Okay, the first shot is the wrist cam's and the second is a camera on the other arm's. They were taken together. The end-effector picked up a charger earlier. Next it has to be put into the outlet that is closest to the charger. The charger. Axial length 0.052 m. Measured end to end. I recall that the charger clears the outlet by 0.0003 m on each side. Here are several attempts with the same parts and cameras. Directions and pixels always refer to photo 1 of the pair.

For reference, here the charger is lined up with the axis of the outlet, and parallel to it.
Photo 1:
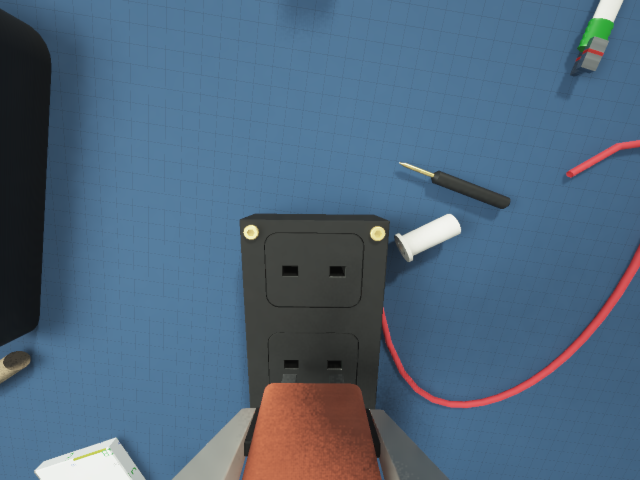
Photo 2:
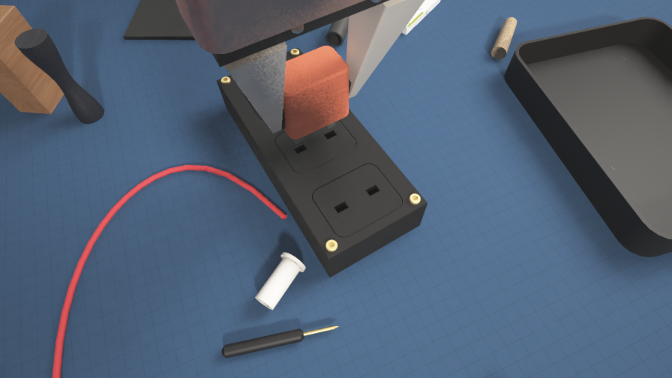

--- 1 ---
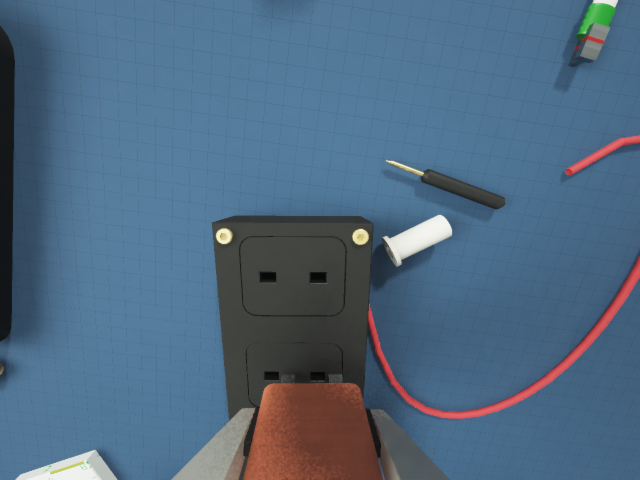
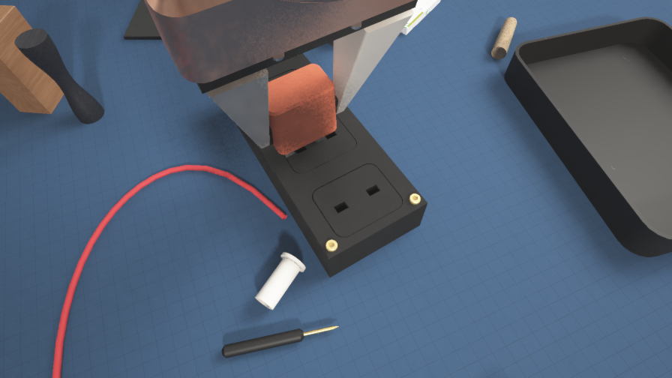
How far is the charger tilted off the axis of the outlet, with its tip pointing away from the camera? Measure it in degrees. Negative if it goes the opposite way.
0

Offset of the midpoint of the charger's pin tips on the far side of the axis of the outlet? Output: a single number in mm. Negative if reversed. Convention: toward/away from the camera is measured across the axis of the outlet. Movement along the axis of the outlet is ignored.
-1

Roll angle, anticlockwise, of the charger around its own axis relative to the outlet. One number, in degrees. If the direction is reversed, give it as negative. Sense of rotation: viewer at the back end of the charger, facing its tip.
0

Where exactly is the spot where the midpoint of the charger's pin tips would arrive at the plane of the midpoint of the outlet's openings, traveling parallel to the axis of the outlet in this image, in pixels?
x=311, y=376

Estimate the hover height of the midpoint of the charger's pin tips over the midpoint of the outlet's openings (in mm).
0 mm
